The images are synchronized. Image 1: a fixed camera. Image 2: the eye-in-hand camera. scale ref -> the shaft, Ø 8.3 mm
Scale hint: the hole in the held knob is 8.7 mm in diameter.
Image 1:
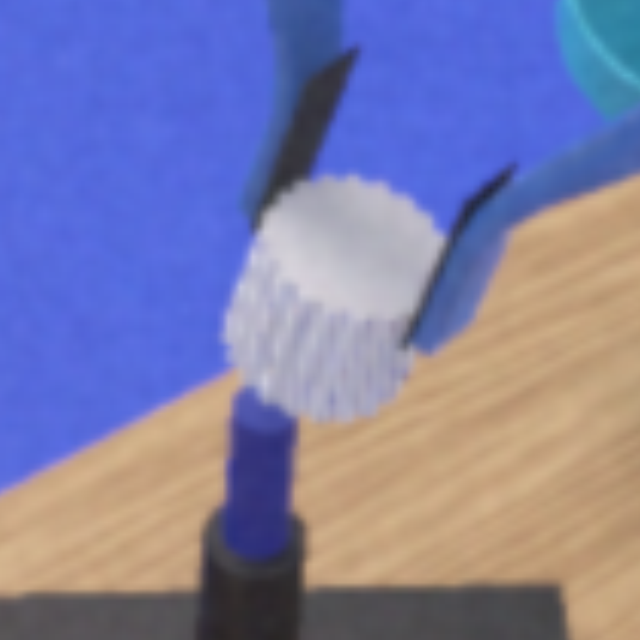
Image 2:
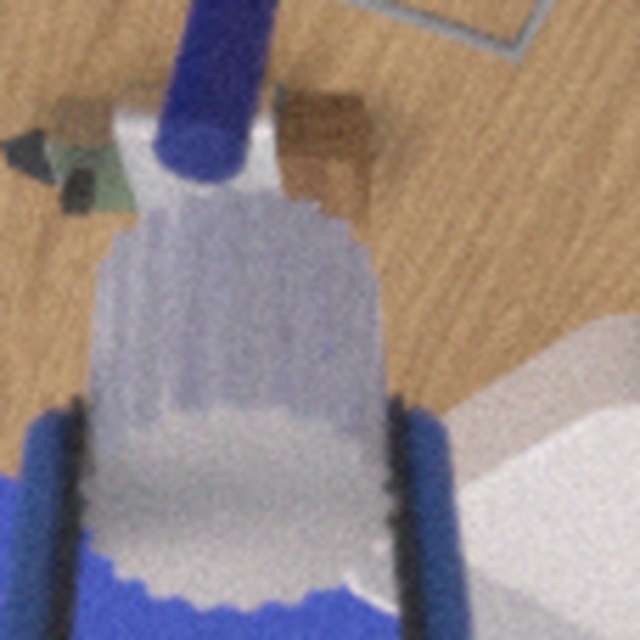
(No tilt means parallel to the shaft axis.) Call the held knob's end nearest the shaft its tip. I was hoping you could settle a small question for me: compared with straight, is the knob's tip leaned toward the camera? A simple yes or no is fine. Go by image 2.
No
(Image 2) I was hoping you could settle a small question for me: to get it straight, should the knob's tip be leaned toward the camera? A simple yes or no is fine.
Yes
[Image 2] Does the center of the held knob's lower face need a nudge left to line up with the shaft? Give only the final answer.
yes
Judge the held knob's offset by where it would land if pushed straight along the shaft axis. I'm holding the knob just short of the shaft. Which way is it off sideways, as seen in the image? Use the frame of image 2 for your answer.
Right.
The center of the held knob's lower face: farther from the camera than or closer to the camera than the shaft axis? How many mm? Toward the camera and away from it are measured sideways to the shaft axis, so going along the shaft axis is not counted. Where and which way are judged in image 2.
closer, 2.0 mm
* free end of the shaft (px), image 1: (265, 406)
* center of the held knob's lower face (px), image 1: (315, 350)
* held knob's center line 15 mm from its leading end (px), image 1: (349, 267)
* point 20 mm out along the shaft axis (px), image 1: (274, 292)
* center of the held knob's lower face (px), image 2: (237, 287)
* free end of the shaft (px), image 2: (199, 152)
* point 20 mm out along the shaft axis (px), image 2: (149, 365)
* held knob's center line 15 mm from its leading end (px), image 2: (237, 462)
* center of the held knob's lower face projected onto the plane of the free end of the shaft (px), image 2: (263, 152)
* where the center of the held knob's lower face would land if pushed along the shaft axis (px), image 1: (308, 423)
